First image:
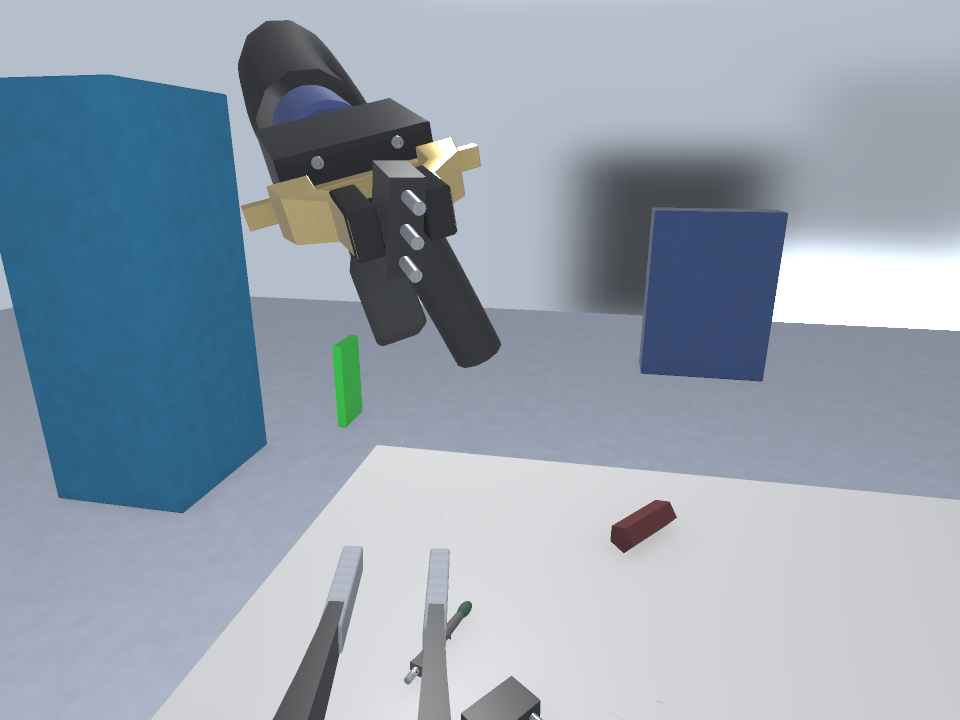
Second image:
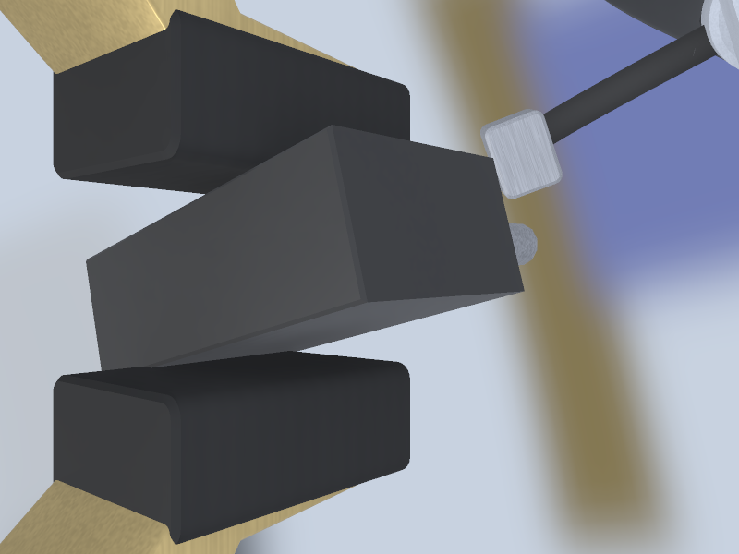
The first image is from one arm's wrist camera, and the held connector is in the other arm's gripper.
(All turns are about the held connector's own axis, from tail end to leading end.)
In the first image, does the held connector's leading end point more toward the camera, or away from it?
Toward
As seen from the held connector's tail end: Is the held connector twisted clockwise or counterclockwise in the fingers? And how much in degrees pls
Counterclockwise, 14°
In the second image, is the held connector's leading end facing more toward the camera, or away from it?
Away
